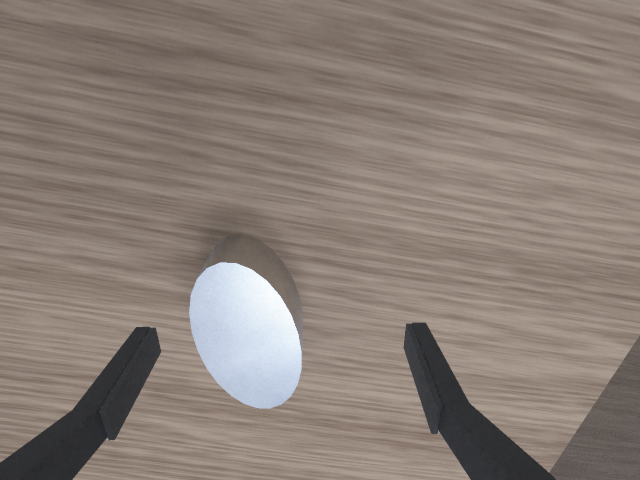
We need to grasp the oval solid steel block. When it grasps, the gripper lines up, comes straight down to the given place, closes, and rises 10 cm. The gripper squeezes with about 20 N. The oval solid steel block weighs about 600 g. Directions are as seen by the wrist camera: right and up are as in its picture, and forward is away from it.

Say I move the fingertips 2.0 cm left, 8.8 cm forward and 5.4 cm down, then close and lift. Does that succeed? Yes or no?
No

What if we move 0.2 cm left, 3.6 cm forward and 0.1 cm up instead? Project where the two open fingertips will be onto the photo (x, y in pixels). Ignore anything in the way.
(193, 312) and (379, 310)
